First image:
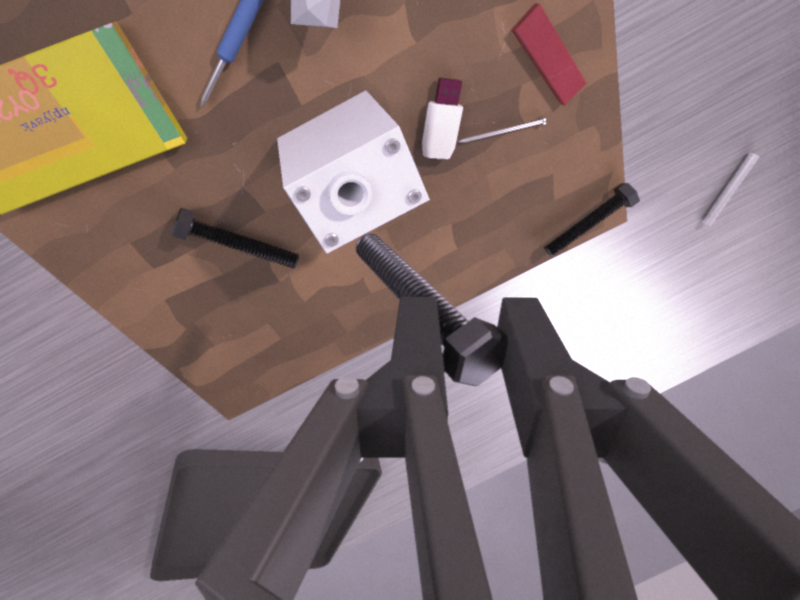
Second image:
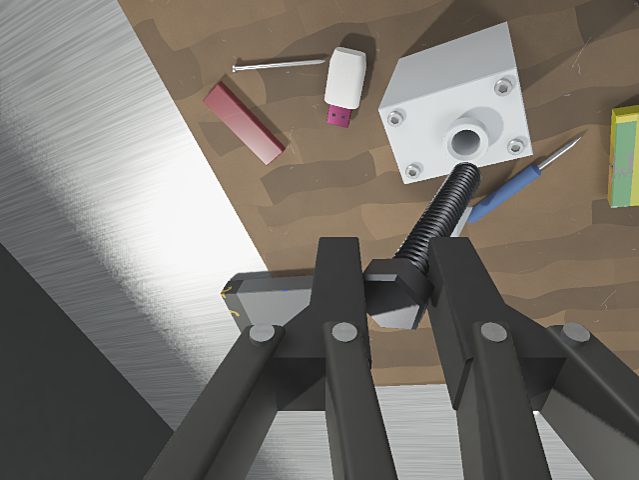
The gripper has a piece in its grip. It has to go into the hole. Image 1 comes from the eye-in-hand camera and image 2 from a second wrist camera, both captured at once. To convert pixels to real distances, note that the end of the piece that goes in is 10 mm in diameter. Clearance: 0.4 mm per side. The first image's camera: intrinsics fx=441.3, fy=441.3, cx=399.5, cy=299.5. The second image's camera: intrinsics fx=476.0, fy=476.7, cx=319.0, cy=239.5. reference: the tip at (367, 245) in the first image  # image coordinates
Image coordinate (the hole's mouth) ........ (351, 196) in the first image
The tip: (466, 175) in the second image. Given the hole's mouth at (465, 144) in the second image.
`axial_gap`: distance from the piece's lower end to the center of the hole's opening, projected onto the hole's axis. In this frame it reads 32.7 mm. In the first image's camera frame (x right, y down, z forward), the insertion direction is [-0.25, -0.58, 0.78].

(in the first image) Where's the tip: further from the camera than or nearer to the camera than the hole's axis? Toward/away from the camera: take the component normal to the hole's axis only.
further

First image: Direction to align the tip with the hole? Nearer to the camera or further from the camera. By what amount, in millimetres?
4.5 mm nearer
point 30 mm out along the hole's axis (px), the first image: (365, 229)
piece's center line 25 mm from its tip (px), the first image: (402, 280)
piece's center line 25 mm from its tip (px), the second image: (443, 213)
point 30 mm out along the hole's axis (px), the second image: (464, 183)
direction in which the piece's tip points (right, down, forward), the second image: [0.49, -0.54, 0.69]
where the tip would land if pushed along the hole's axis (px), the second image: (468, 133)
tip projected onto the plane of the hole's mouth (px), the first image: (351, 207)
